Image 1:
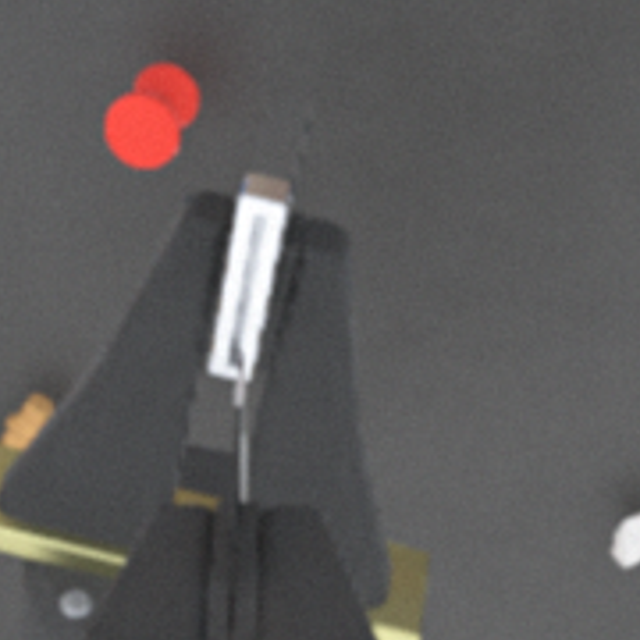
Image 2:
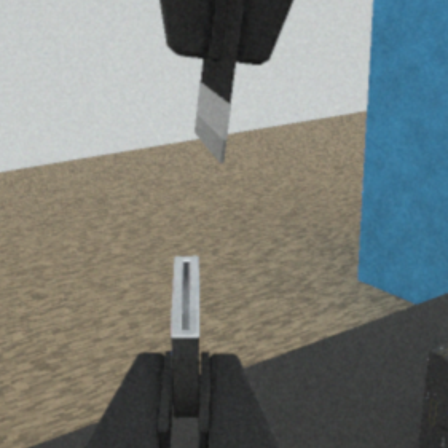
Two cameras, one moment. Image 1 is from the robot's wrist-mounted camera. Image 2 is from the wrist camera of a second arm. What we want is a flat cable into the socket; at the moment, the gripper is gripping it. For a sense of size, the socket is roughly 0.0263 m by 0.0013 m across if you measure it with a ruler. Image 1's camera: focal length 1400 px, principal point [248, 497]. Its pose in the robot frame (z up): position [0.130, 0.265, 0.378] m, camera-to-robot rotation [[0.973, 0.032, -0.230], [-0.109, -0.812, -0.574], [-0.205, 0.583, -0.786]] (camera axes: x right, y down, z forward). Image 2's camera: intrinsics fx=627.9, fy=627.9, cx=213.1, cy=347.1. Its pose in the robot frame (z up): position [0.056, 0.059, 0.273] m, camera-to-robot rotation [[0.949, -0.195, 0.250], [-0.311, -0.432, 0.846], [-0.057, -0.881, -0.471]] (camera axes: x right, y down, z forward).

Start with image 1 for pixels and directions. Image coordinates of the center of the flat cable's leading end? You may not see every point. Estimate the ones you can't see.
[244, 444]

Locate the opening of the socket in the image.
[244, 295]

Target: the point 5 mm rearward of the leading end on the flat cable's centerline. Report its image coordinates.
[242, 472]

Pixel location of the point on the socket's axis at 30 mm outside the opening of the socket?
[198, 460]

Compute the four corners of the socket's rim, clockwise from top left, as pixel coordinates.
[255, 214], [265, 217], [235, 368], [226, 366]

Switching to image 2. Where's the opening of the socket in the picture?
[185, 292]

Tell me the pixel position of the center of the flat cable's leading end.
[207, 146]

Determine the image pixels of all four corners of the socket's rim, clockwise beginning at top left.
[183, 260], [189, 260], [188, 328], [181, 328]

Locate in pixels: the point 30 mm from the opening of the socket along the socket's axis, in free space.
[182, 158]

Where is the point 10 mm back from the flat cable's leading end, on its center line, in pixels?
[214, 91]

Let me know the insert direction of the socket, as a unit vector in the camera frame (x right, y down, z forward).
[-0.01, 0.78, 0.63]

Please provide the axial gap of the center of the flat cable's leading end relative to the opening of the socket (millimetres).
30.4

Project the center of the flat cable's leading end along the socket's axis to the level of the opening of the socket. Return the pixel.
[207, 279]

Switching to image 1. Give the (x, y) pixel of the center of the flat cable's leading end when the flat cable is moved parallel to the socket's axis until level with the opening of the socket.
[287, 275]

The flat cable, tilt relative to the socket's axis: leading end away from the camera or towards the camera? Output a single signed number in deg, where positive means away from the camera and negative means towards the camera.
10

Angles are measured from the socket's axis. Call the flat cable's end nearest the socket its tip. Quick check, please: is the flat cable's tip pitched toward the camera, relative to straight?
No

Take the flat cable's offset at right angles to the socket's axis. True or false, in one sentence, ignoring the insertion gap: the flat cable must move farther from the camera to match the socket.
True, it must move farther from the camera.

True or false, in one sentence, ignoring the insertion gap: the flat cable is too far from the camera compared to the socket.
False, it is not too far from the camera.

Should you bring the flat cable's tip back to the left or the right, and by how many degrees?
The right, 6°

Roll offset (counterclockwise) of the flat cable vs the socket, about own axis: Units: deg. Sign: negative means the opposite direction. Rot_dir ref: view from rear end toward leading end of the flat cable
10

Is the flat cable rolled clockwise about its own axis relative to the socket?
no
